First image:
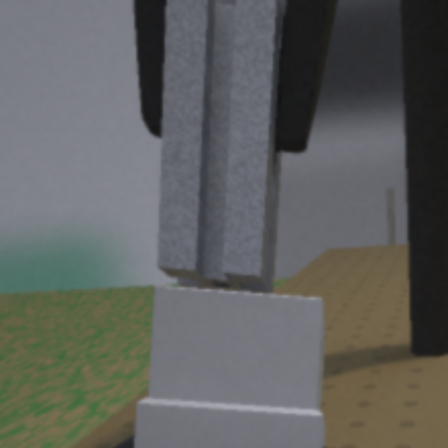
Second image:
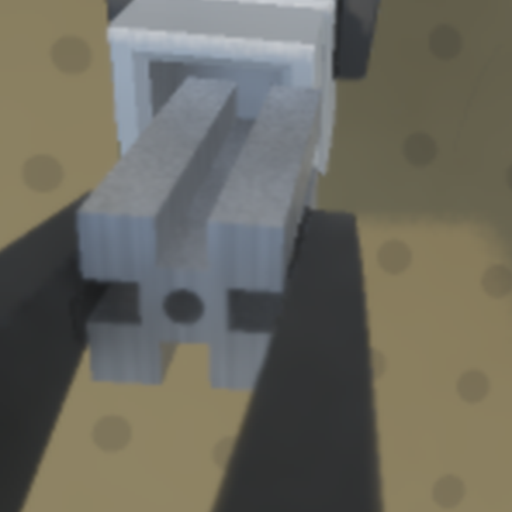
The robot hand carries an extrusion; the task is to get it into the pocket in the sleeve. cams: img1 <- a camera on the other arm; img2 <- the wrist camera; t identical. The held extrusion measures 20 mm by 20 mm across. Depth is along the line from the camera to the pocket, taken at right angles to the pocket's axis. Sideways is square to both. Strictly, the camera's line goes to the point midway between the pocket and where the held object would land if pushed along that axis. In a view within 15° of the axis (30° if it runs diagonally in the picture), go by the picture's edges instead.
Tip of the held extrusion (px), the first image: [220, 284]
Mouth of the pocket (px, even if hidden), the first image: [252, 315]
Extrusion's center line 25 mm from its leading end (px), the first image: [226, 161]
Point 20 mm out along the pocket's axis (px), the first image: [258, 221]
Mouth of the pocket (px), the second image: [214, 130]
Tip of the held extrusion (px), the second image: [254, 146]
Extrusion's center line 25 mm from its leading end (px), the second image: [227, 207]
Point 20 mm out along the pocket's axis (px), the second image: [190, 185]
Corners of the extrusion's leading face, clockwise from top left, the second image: [187, 77], [321, 89], [316, 209], [190, 199]
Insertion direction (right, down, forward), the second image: [-0.04, -0.53, 0.85]
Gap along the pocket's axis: 6 mm
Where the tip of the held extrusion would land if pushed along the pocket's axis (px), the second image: [259, 131]
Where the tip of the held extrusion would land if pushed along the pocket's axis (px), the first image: [218, 312]
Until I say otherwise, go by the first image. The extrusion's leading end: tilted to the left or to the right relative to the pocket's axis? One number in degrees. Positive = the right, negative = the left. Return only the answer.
0
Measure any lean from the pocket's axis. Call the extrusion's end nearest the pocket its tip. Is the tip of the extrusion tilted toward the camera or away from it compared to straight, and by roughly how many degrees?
Away from the camera, 5°
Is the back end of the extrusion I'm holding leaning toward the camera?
Yes.
